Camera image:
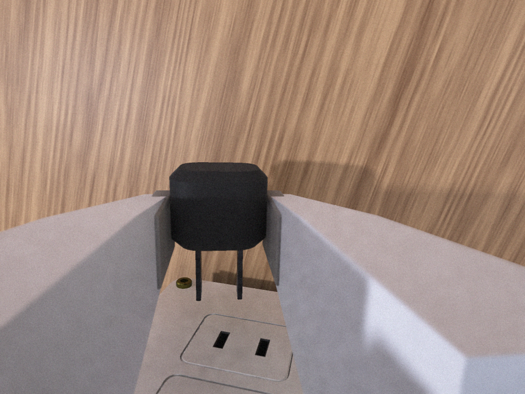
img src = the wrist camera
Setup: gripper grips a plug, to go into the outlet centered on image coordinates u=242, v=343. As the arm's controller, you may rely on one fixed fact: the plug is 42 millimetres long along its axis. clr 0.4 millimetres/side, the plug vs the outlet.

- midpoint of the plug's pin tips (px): (219, 295)
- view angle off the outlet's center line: 52.7°
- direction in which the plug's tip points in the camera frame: [-0.03, 0.97, 0.23]
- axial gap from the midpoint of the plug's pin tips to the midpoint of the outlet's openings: 9 mm
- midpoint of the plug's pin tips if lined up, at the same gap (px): (243, 315)
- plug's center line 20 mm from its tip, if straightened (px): (221, 237)
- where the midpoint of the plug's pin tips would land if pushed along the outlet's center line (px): (218, 321)

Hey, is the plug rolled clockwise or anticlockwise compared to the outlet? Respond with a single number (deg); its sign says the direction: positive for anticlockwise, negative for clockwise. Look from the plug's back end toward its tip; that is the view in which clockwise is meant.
18.3

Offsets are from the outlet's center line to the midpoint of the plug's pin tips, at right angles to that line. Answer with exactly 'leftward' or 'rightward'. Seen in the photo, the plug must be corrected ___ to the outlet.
rightward

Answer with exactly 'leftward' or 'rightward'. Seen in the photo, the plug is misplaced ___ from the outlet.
leftward

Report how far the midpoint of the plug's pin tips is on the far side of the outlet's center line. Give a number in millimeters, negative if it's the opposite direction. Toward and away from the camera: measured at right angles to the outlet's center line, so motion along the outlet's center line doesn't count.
11

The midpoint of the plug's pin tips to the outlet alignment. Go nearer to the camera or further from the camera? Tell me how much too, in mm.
11 mm nearer

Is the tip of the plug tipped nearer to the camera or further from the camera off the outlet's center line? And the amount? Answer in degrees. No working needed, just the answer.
2.1° nearer

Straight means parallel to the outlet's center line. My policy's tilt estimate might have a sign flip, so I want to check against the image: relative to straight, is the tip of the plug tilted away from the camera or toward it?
The tip is tilted toward the camera.
